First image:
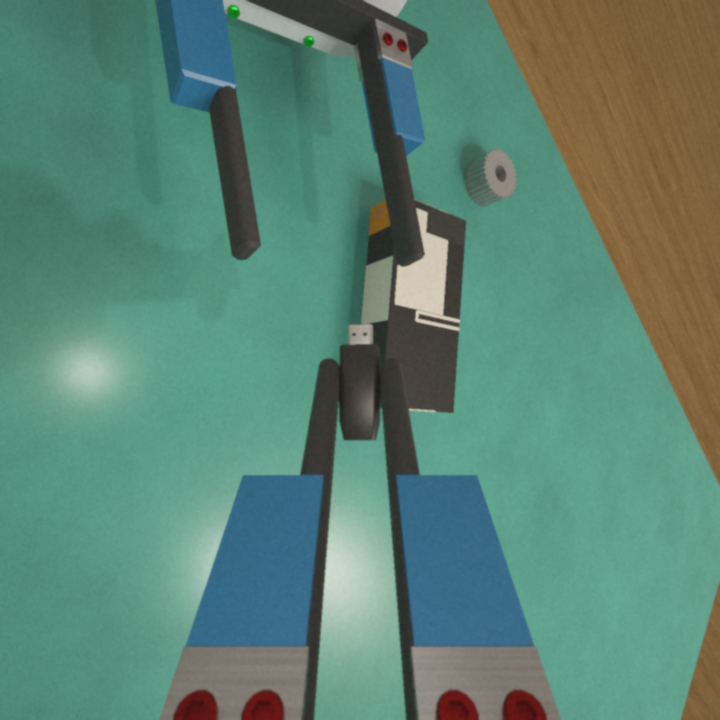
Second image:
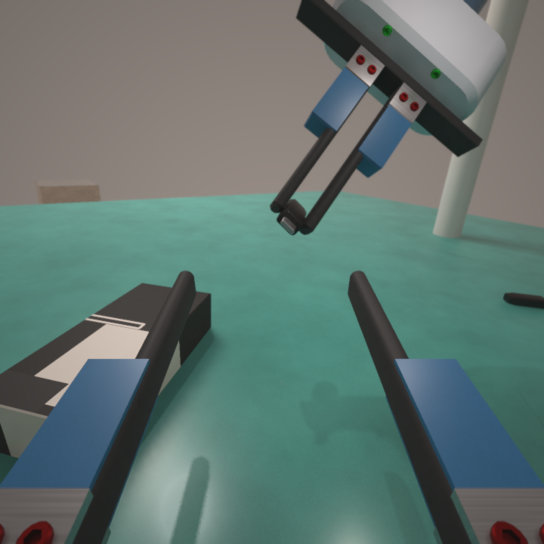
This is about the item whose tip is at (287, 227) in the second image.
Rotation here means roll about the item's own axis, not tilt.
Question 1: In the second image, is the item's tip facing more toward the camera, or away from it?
Toward
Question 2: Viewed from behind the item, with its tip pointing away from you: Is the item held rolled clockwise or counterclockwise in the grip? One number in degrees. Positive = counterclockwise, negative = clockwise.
8
